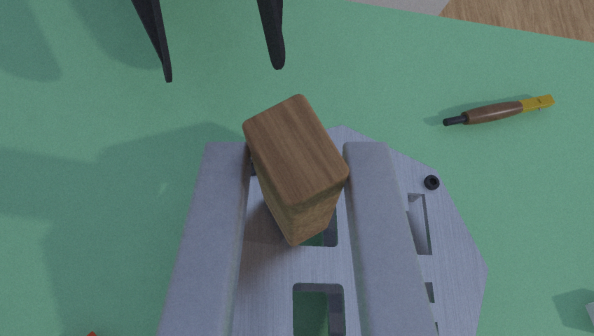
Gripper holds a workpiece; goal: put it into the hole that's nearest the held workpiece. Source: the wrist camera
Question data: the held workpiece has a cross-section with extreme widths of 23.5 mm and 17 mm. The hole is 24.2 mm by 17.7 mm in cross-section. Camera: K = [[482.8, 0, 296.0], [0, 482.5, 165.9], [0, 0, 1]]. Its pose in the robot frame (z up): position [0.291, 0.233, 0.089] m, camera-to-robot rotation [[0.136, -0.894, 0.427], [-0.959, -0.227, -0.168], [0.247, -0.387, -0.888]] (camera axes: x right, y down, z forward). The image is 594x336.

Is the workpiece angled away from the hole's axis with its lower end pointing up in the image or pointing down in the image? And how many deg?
8° up

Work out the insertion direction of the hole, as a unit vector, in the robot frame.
[0.00, 0.00, -1.00]

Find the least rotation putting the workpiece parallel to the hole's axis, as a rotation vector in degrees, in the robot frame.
[13, 10, 0]

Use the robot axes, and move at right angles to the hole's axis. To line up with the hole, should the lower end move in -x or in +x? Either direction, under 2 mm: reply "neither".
neither

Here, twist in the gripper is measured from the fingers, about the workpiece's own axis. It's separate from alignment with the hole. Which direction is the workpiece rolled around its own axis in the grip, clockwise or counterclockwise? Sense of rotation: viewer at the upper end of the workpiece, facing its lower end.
counterclockwise

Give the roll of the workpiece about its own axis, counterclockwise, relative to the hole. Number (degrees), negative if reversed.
+29

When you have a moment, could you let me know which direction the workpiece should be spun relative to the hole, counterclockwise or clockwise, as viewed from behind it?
Clockwise

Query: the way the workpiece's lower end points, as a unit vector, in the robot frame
[0.16, -0.22, -0.96]

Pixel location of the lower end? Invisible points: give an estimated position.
[295, 211]

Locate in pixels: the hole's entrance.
[316, 216]

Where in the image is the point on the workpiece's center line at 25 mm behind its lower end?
[295, 197]

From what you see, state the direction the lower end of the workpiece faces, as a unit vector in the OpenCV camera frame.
[0.00, 0.28, 0.96]

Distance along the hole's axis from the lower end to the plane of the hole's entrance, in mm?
5 mm

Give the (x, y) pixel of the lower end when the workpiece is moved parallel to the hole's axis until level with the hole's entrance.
[292, 215]

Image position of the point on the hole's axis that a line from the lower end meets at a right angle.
[319, 213]
